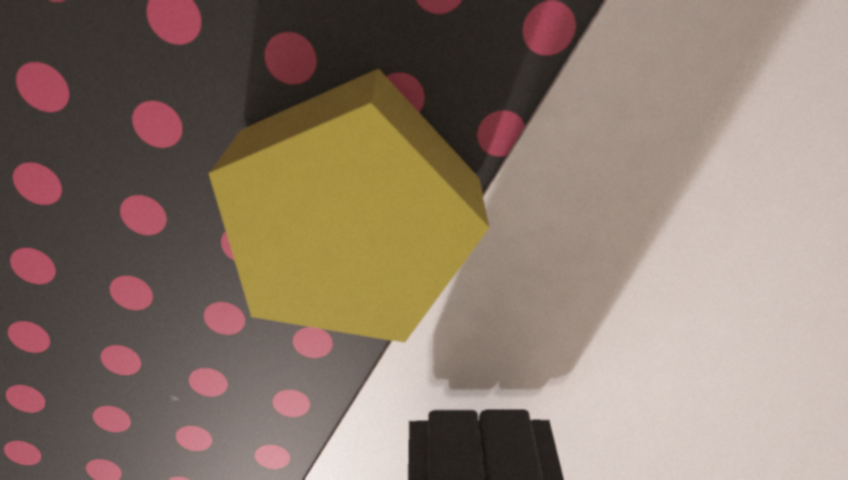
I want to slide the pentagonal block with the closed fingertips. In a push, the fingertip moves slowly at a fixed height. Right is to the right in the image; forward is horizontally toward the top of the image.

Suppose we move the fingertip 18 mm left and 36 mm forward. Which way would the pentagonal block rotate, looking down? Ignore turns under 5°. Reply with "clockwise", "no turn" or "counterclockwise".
no turn
